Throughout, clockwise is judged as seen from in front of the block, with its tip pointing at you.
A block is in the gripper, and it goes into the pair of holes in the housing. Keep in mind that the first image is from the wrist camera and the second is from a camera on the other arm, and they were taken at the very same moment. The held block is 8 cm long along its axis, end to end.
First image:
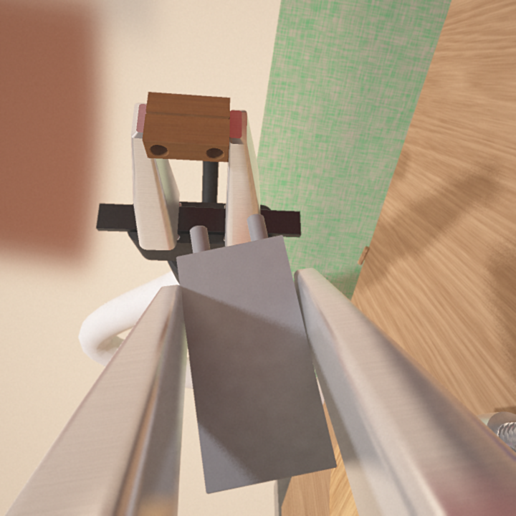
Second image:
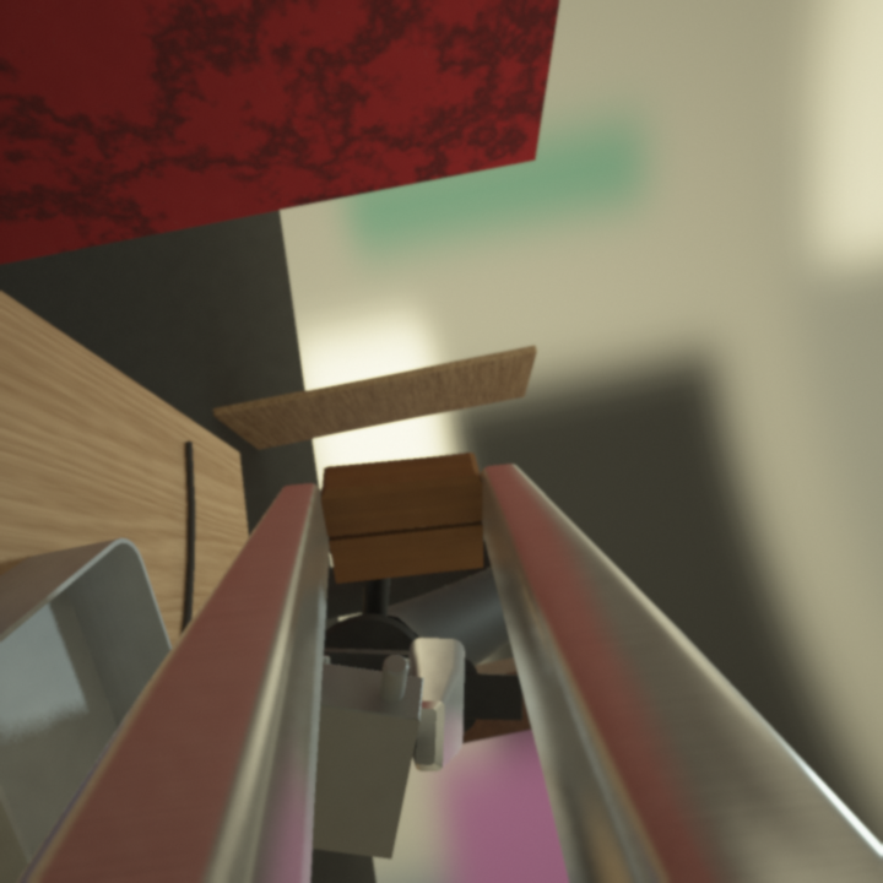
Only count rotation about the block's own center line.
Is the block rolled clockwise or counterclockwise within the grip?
clockwise
